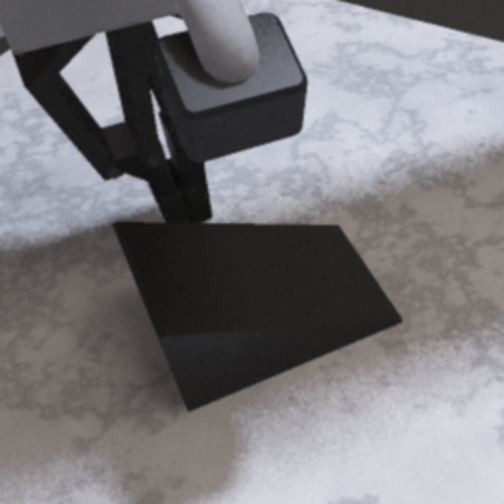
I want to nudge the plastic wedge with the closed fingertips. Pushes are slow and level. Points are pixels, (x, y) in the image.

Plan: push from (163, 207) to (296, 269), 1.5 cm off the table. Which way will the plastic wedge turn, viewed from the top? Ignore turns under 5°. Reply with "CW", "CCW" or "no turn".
CW
